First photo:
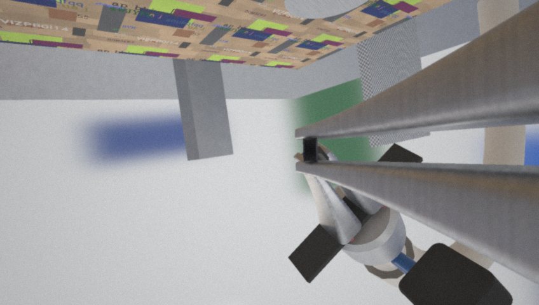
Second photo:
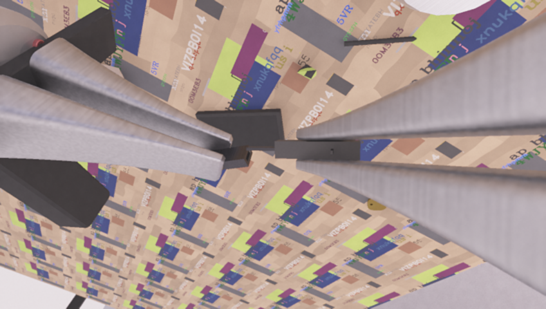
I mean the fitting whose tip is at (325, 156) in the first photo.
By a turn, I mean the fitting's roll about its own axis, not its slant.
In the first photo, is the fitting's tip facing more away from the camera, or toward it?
toward
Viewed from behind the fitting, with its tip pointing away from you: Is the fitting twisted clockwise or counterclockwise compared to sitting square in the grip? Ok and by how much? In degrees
7 degrees counterclockwise
